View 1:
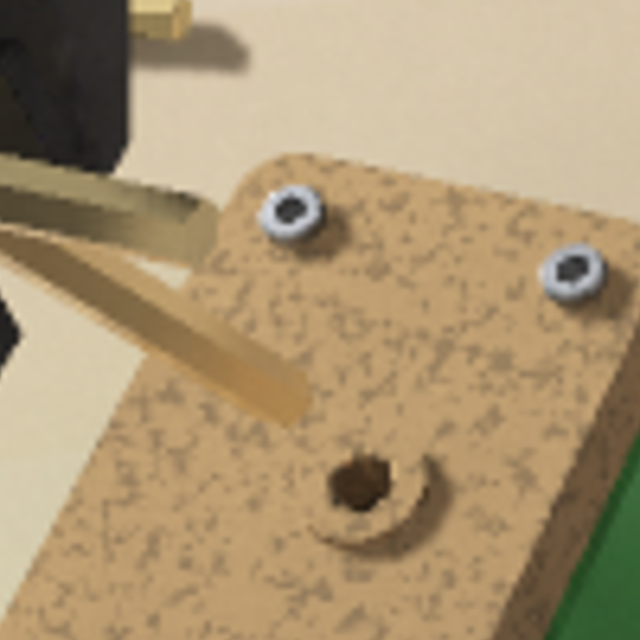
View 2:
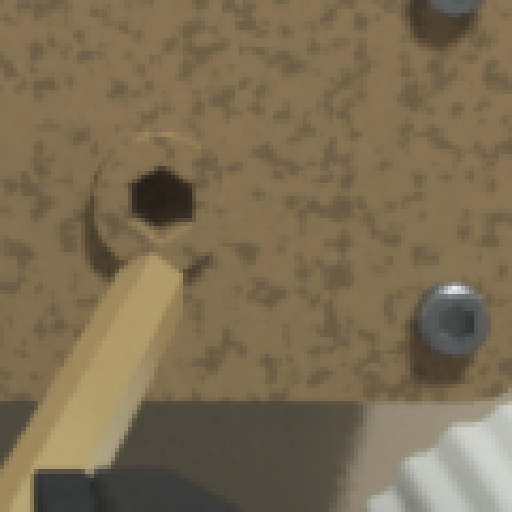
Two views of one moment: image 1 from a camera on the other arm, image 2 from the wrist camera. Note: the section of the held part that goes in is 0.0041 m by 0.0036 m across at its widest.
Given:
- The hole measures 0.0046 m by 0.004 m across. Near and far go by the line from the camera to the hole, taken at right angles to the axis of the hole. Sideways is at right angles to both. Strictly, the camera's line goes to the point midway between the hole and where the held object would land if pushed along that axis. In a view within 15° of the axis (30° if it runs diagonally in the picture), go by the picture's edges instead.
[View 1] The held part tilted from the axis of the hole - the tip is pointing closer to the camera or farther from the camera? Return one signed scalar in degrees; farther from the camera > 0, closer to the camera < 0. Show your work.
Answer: Tip at x=285, y=398
30 mm back along its center line: x=75, y=268
If it were straight, that would be at x=145, y=119
The difference has a component of 84.5 px closer to the camera
At about 13.14 px/mm, that's 84.5 / 13.14 = 6.4 mm
Its back end leans asin(6.4 / 30) = 12° that way, so its tip points farther from the camera
Answer: 12
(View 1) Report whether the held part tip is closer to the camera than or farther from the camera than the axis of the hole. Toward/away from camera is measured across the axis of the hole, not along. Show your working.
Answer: View 1: tip at x=285, y=398, hole at x=361, y=483
View 2: tip at x=153, y=288, hole at x=161, y=204
Let g be the gap along the axis, d the offset away from view 1's camera, and s the offset to the right in view 1
s ≈ -1.8 mm
In view 1 it looks 6.9 mm out along the axis: 0.59 g + 0.81 d = 6.9
In view 2 it looks -2.4 mm across the axis (right is positive): 0.93 d + 0.37 s = -2.4
Solving: g = 14.3 mm, d = -1.9 mm
Answer: closer
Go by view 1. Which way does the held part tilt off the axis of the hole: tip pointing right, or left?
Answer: right
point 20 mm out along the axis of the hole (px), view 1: x=277, y=314
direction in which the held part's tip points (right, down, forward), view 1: [0.22, 0.40, 0.89]
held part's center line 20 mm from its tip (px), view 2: x=77, y=430
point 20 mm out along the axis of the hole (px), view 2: x=217, y=325
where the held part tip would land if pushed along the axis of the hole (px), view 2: x=120, y=206
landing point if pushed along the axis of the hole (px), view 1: x=345, y=517
